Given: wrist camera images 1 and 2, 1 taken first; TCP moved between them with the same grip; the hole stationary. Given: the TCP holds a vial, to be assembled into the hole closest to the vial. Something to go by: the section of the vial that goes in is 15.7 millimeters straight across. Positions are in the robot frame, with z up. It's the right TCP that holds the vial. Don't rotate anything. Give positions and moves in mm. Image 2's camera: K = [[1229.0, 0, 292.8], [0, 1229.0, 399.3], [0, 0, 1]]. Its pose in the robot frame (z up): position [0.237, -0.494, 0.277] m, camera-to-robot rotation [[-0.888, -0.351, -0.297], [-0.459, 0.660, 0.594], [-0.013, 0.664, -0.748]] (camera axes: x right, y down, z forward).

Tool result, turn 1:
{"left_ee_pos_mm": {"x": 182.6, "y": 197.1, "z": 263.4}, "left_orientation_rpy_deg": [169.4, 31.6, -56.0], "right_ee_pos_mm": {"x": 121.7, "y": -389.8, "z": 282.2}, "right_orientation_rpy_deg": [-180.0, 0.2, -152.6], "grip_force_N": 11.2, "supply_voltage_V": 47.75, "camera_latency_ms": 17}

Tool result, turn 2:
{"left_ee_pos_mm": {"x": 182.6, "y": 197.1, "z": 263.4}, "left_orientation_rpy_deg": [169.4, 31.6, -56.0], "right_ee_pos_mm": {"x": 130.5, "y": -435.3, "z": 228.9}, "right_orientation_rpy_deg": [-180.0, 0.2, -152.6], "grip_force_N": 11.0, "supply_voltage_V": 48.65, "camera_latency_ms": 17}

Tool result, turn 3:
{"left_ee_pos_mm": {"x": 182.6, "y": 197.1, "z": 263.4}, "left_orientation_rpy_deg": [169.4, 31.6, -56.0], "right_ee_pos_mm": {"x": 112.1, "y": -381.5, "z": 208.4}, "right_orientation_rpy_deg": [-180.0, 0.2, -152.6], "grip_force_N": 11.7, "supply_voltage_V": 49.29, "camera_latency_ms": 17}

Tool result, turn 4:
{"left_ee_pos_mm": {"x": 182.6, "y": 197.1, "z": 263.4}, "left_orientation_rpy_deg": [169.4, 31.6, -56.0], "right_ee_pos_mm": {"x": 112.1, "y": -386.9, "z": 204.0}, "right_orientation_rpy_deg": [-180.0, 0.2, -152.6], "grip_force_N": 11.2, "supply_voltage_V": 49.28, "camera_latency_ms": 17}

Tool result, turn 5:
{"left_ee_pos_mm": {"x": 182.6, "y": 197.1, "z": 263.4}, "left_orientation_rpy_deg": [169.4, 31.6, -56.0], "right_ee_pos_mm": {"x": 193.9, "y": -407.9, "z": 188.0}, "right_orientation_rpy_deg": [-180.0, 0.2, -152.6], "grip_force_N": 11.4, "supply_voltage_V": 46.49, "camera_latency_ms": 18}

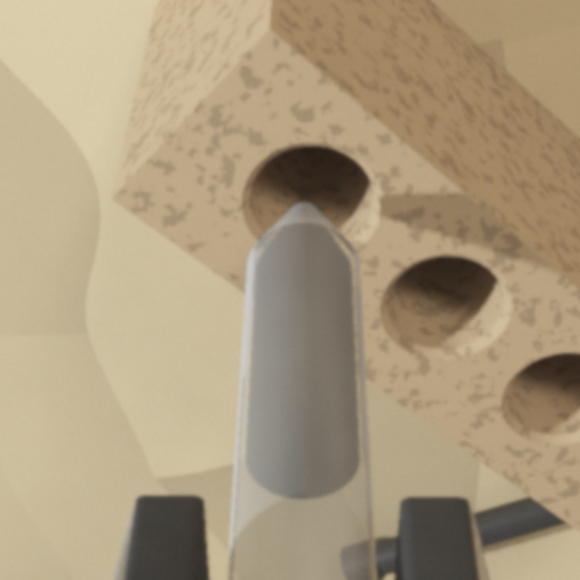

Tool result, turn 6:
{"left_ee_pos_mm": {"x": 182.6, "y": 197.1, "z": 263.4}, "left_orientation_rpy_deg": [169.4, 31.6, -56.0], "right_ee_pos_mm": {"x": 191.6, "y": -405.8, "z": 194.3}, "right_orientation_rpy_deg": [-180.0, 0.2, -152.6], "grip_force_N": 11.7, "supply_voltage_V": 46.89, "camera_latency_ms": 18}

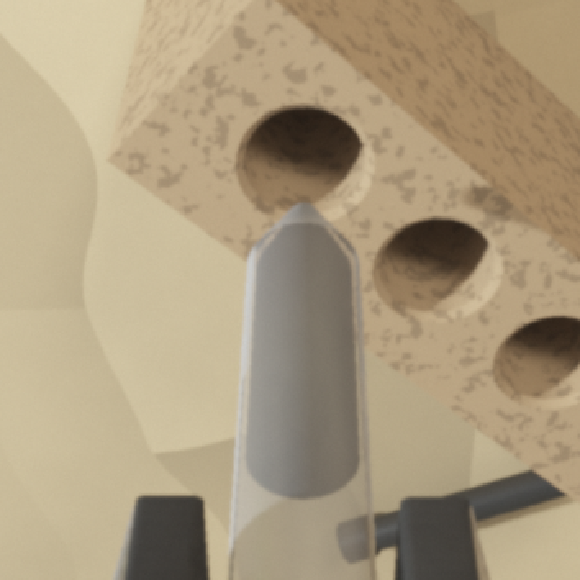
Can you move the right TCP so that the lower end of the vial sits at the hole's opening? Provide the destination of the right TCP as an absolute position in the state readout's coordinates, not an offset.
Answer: {"x": 191.9, "y": -406.6, "z": 182.3}
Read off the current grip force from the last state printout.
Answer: 11.7 N
